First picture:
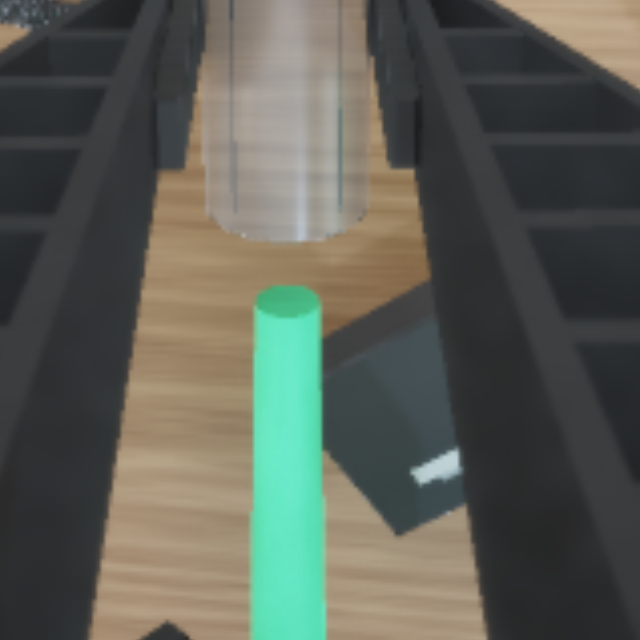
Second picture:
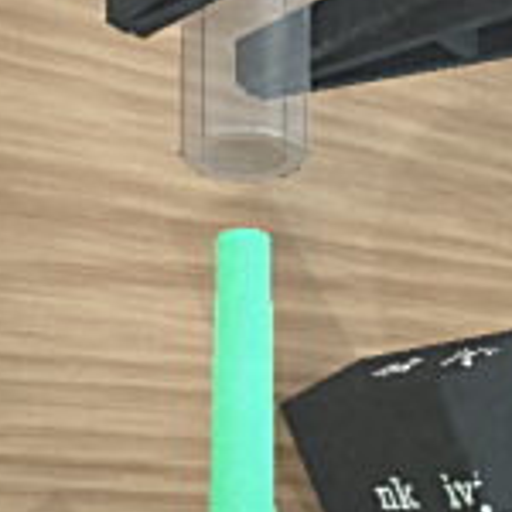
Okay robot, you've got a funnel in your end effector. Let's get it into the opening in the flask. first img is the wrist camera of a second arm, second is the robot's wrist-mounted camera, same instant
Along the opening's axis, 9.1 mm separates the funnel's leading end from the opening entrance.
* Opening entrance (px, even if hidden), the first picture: (286, 205)
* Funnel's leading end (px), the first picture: (287, 301)
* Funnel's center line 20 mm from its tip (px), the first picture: (287, 500)
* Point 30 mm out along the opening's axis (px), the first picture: (287, 508)
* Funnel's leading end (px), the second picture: (243, 238)
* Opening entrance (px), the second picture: (243, 158)
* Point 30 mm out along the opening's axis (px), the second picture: (242, 427)
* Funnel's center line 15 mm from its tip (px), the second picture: (242, 373)
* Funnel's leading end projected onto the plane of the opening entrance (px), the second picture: (243, 158)
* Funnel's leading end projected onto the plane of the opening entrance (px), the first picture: (286, 205)

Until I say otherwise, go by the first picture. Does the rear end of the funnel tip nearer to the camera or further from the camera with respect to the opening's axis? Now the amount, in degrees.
0°
